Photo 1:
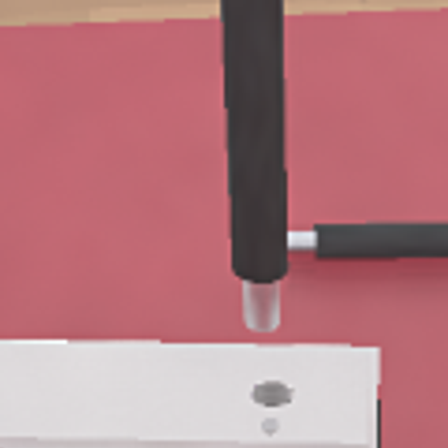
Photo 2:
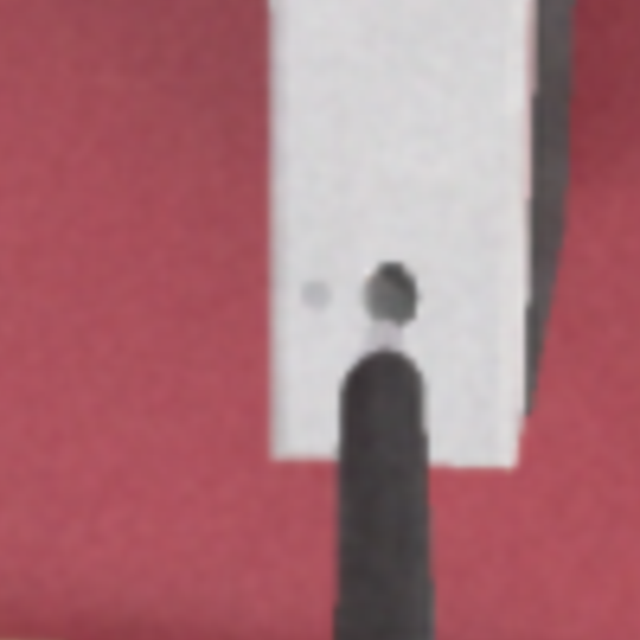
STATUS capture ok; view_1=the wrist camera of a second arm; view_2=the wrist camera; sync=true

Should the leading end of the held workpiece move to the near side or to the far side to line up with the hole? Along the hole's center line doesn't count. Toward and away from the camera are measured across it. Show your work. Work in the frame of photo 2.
Photo 2: tip at (381, 348), hole at (390, 297)
Photo 1: tip at (261, 323), hole at (272, 393)
Let g be the gap along the axis, d the offset away from photo 2's camera, and s the offset to the right in photo 2
s ≈ 0.3 mm
In photo 2 it looks 3.1 mm out along the axis: 0.37 g + 0.93 d = 3.1
In photo 1 it looks 7.4 mm out along the axis: 0.63 g - 0.26 d + 0.73 s = 7.4
Solving: g = 11.0 mm, d = -1.0 mm
Final answer: far side

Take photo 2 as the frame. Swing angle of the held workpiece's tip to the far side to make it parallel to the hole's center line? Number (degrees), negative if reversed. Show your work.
If it were straight, the held workpiece would be seen about 22° from end-on
It's seen about 21° from end-on
Its rear end leans 22 - 21 = 1° to the near side, so its tip points to the far side
Final answer: -1

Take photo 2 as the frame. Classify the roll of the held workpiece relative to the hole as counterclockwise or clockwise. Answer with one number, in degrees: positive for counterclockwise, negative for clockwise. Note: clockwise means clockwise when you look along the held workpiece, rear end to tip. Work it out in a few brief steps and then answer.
Across its tip, its midline runs from (361, 343) to (401, 352)
Matched to the hole, that would run from (360, 348) to (401, 348)
So it's rolled about 13° clockwise
Final answer: -13

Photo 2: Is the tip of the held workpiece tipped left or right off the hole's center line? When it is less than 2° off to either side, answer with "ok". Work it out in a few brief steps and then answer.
Tip at (381, 348)
30 mm back along its center line: (383, 558)
If it were straight, that would be at (316, 560)
The difference has a component of 63.3 px right
At about 19.44 px/mm, that's 63.3 / 19.44 = 3.3 mm
Its rear end leans asin(3.3 / 30) = 6° that way, so its tip points left
Final answer: left

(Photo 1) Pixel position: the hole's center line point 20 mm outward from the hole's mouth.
(268, 272)

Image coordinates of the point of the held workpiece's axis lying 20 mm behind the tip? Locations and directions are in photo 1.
(257, 178)

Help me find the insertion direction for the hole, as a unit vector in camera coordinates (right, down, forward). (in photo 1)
[-0.03, 0.73, 0.68]

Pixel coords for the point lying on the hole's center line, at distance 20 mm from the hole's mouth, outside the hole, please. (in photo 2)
(353, 419)

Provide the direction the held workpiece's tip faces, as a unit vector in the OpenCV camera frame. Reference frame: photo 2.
[-0.04, -0.41, 0.91]

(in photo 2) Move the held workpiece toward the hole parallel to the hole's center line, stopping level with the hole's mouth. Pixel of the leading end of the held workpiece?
(400, 284)

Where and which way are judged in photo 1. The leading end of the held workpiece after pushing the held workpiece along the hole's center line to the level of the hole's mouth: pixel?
(264, 389)

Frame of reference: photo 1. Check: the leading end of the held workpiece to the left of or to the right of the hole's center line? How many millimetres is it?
0.9 mm left

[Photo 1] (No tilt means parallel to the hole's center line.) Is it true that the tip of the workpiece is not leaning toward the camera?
No
